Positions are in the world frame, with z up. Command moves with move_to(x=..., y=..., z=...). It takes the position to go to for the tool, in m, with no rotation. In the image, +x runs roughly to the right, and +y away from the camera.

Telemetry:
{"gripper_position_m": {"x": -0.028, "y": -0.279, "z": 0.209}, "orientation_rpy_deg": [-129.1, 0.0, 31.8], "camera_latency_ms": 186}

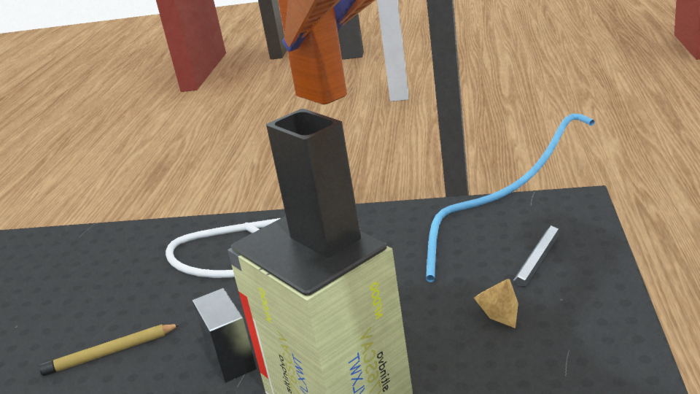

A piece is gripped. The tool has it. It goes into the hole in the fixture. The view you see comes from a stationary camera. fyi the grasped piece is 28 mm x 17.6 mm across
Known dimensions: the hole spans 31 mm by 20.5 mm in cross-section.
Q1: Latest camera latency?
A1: 186 ms
